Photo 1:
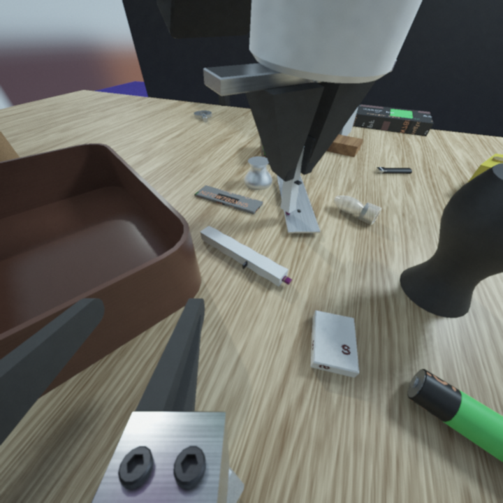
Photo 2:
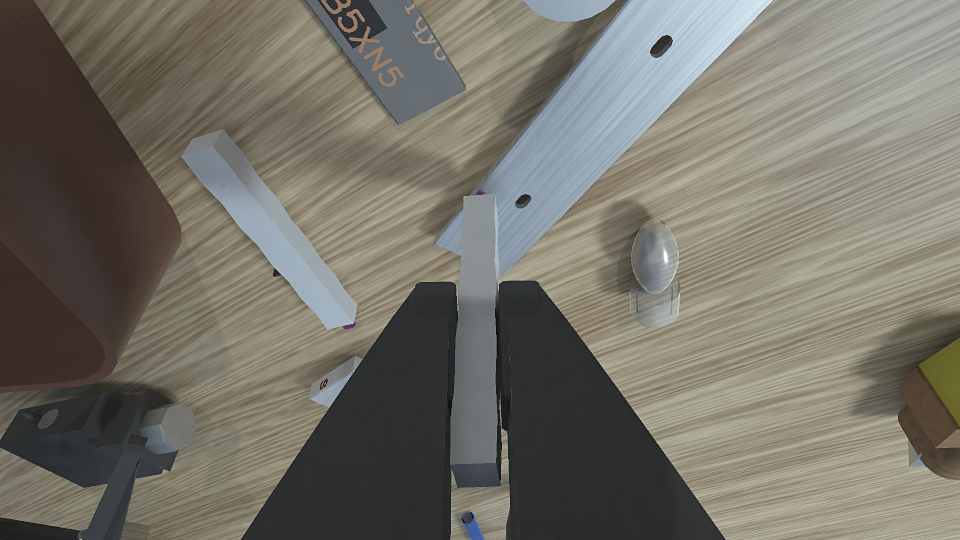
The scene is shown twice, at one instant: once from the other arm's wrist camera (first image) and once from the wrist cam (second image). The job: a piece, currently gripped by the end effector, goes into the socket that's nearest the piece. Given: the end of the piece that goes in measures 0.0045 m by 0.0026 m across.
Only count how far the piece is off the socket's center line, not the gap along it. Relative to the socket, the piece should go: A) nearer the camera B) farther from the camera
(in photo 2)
B

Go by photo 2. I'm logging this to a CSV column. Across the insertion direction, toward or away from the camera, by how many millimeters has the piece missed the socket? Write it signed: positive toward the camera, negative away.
2.6

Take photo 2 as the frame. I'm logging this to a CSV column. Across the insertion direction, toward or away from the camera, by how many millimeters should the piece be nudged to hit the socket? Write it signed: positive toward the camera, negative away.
-2.6

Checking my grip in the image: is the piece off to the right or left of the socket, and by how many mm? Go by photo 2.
Left, 10.7 mm

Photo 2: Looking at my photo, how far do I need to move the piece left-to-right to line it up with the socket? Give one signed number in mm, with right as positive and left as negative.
+10.7 mm

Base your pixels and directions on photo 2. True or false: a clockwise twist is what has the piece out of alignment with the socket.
False

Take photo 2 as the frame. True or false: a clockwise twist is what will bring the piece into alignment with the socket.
True
